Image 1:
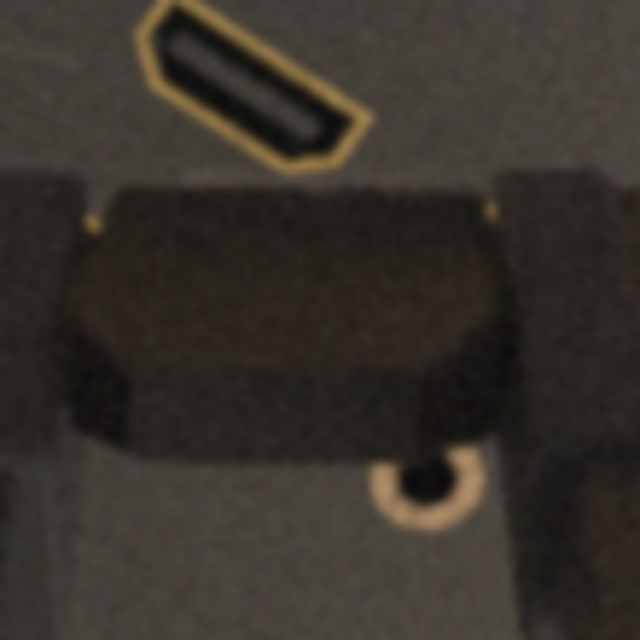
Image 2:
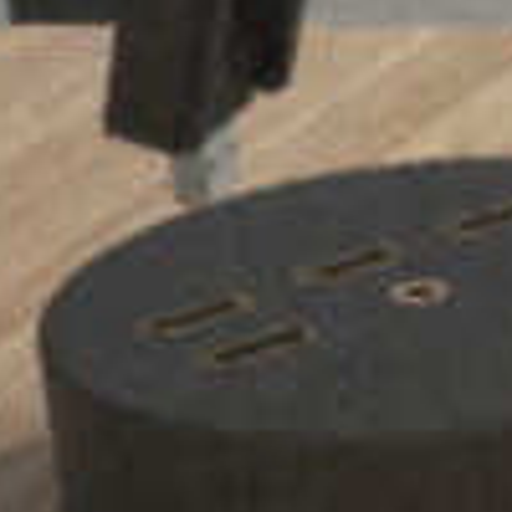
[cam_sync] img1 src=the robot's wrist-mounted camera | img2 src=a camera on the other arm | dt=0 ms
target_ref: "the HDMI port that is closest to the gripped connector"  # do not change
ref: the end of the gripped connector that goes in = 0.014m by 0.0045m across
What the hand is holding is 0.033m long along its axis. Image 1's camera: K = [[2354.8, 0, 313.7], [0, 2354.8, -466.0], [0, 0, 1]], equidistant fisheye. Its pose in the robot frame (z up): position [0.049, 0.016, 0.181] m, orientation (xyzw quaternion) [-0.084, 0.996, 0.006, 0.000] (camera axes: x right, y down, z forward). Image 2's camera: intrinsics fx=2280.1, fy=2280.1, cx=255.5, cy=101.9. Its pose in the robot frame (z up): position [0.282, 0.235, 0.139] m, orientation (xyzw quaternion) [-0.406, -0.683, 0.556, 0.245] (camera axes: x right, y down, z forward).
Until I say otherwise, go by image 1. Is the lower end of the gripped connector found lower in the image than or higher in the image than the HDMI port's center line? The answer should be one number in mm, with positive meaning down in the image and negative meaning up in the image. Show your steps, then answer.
Leading end at (305, 205), HDMI port at (244, 90)
Gap along the axis ≈ 17.6 mm
Pushed straight in, it lands at (307, 128)
Its miss has a component of 37.6 px down in the image
Scale that way ≈ 14.52 px/mm
Offset = 37.6 / 14.52 = 2.6 mm
Final answer: 2.6

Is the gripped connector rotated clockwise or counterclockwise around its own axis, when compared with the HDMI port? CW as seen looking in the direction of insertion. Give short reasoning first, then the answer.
Across its leading end, its midline runs from (187, 204) to (424, 205)
Matched to the HDMI port, that would run from (206, 140) to (404, 268)
So it's rolled about 34° counterclockwise
Final answer: counterclockwise
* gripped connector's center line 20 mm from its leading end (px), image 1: (289, 318)
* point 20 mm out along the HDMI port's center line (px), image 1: (234, 174)
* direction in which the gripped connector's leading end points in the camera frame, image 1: [0.04, -0.01, 1.00]
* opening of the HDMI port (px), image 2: (197, 316)
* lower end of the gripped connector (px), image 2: (211, 186)
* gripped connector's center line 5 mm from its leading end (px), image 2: (206, 151)
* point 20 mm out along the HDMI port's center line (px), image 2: (179, 178)
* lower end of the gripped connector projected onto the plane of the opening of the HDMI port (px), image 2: (226, 306)

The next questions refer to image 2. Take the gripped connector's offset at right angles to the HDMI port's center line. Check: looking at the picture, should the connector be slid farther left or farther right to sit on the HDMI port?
Farther left

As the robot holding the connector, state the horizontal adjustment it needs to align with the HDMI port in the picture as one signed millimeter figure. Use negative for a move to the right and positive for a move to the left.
+4.2 mm
